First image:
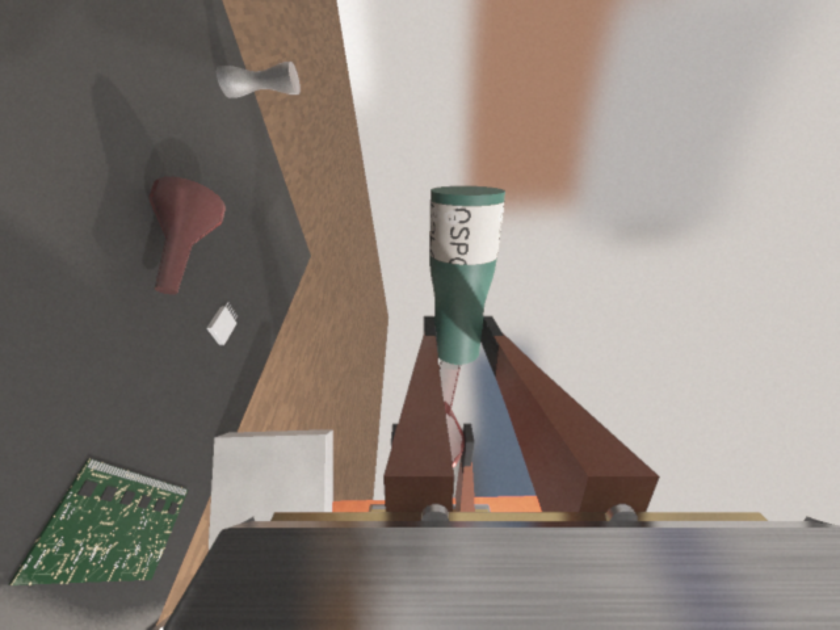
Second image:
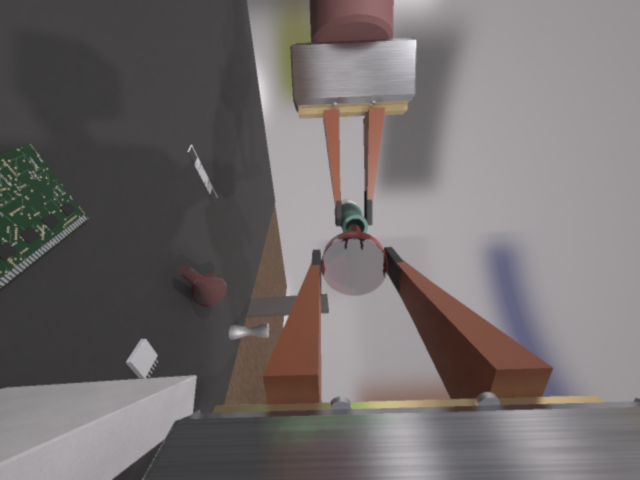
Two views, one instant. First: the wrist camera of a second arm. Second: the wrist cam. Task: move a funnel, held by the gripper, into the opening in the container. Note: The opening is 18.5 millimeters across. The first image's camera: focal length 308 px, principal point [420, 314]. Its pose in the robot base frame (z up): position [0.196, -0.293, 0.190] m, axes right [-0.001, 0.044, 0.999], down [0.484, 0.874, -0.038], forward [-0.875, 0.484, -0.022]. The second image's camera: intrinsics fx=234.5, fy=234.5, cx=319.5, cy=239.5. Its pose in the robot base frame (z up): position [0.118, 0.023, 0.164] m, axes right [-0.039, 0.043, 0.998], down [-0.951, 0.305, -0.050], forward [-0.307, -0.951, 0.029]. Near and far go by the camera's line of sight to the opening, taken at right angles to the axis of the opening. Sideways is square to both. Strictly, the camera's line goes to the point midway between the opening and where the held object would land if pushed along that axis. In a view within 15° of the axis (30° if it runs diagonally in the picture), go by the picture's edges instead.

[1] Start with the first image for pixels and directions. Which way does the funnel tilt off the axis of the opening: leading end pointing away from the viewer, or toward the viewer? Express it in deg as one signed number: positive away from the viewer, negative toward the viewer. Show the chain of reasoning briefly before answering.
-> Leading end at [450, 362]
20 mm back along its center line: [444, 388]
If it were straight, that would be at [449, 389]
The difference has a component of 0.8 px away from the viewer
At about 1.16 px/mm, that's 0.8 / 1.16 = 0.7 mm
Its back end leans asin(0.7 / 20) = 2° that way, so its leading end points toward the viewer
=> -2
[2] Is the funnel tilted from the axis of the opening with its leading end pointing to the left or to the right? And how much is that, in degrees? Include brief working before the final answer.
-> Leading end at [450, 362]
20 mm back along its center line: [444, 388]
If it were straight, that would be at [449, 389]
The difference has a component of 4.8 px to the left
At about 1.7 px/mm, that's 4.8 / 1.7 = 2.8 mm
Its back end leans asin(2.8 / 20) = 8° that way, so its leading end points to the right
=> Right, 8°
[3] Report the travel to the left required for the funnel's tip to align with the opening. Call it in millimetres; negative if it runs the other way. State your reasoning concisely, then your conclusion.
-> Leading end at [450, 362], opening at [456, 351]
Gap along the axis ≈ 8.3 mm
Pushed straight in, it lands at [451, 350]
Its miss has a component of 4.6 px to the left
Scale that way ≈ 1.84 px/mm
Offset = 4.6 / 1.84 = 2.5 mm
=> -2.5
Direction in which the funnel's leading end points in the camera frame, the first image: [0.13, -0.84, -0.53]
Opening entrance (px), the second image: [355, 227]
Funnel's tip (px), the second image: [353, 230]
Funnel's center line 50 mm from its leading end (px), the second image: [353, 252]
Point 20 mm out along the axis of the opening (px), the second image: [358, 233]
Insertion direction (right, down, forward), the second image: [0.00, -0.31, 0.95]
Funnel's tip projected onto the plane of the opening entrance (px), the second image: [352, 228]
